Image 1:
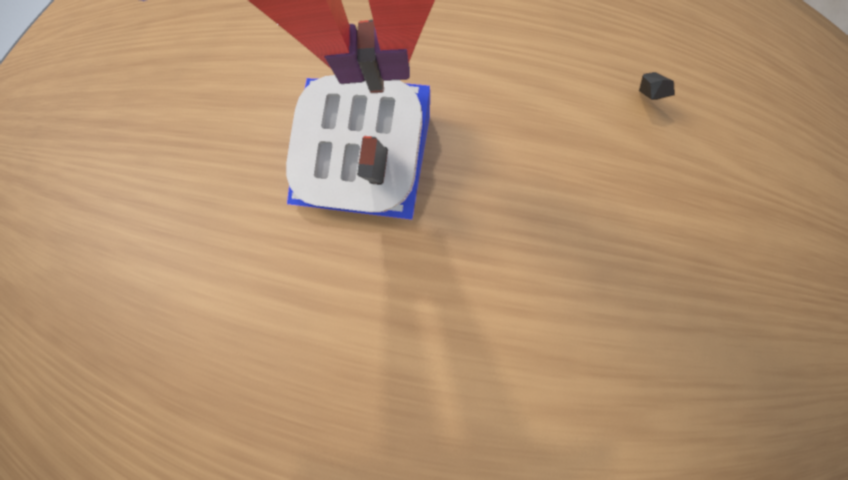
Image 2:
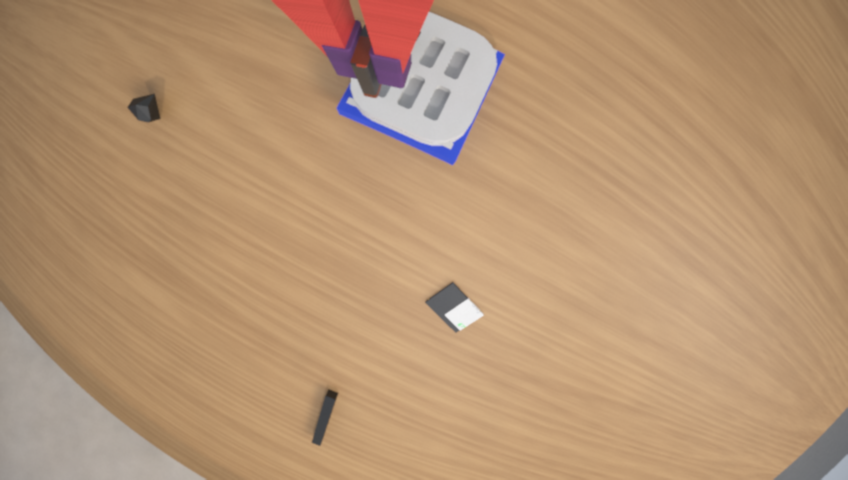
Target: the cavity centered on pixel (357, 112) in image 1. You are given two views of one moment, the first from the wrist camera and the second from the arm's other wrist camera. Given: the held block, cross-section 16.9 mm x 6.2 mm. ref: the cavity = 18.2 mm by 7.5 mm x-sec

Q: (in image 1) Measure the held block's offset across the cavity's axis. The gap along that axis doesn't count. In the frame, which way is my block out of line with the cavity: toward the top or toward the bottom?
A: top
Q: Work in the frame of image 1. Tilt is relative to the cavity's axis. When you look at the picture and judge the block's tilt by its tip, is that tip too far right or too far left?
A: The tip is too far left.
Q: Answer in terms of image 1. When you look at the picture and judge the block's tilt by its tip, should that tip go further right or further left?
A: The tip should go further right.
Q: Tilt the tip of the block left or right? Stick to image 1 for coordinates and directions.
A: Right
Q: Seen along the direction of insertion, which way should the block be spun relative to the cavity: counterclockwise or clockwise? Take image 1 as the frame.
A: It should be spun clockwise.
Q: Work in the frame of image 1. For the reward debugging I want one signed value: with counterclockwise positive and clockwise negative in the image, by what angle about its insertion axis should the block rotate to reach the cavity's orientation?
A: -10°
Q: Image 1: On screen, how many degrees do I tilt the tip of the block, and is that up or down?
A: 2°, up
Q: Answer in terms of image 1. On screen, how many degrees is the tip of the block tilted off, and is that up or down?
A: 2°, down
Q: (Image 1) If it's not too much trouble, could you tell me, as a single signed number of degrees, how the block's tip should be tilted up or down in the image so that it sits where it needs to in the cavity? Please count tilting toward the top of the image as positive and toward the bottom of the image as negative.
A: +2°
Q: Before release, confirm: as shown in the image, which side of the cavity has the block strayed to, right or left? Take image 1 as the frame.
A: Right
